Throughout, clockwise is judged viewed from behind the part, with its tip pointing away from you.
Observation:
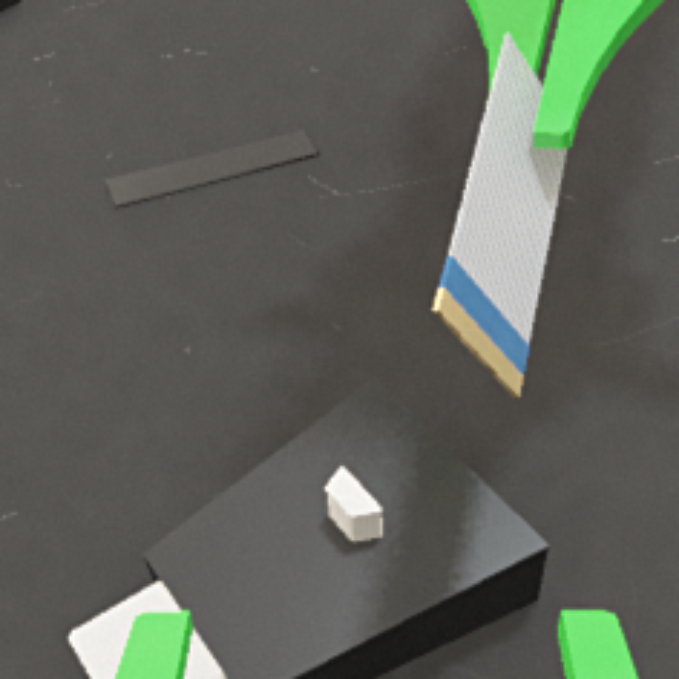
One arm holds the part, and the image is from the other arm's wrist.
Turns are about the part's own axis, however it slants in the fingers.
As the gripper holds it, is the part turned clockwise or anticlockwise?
clockwise
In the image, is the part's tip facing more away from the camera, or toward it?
toward
